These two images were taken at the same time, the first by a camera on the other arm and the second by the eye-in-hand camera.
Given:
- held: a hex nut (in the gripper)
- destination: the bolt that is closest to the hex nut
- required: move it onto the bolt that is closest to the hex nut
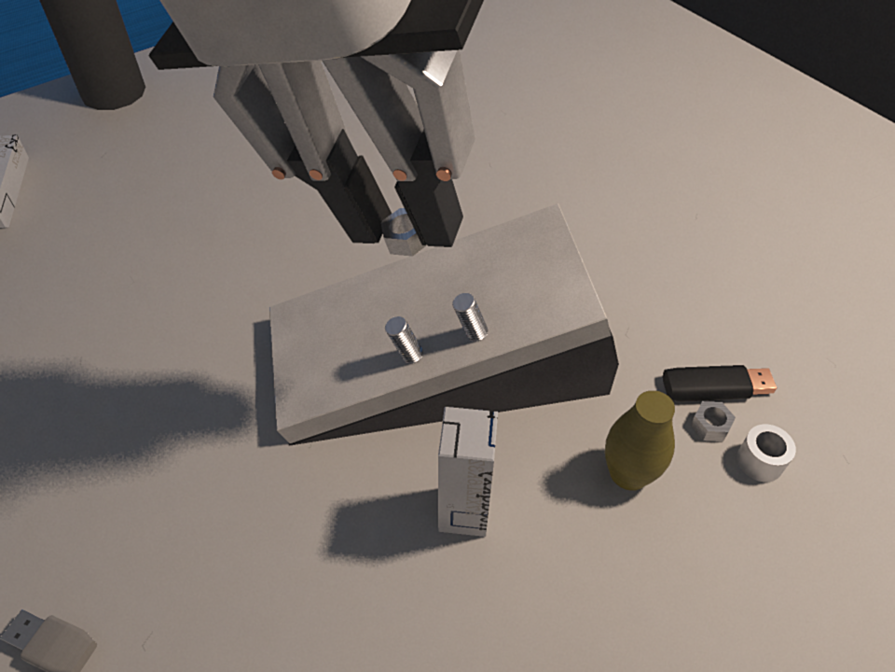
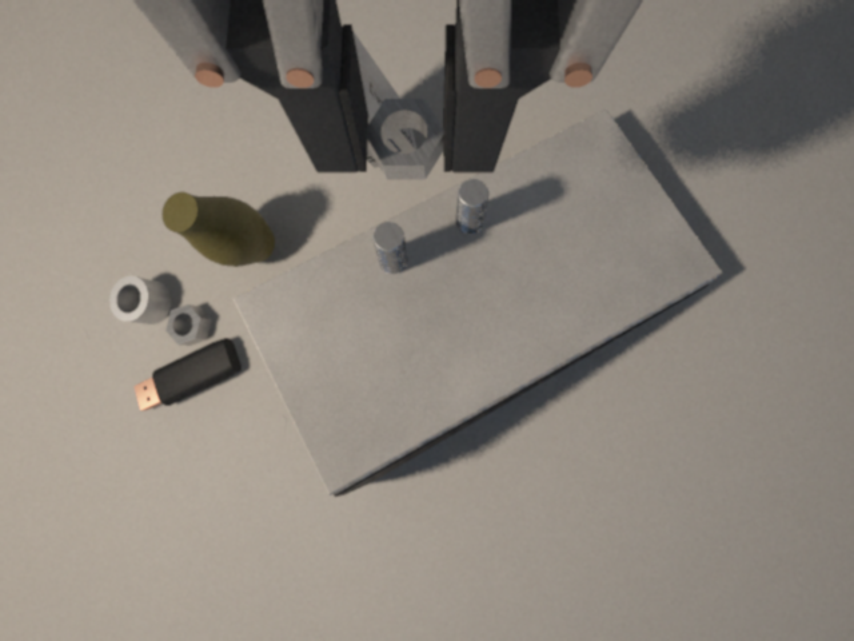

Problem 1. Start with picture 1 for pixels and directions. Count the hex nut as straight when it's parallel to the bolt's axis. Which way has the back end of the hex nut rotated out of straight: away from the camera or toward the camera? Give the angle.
Away from the camera, 3°
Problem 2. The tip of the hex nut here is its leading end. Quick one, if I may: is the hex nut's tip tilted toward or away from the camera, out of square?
Toward
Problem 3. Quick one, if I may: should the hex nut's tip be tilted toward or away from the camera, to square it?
Away
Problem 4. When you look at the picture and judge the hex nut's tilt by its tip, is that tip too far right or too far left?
The tip is too far left.
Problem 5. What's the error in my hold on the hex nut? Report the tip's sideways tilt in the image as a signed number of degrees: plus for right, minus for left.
-5°
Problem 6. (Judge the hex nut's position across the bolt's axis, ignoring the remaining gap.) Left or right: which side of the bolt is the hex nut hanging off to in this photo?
left
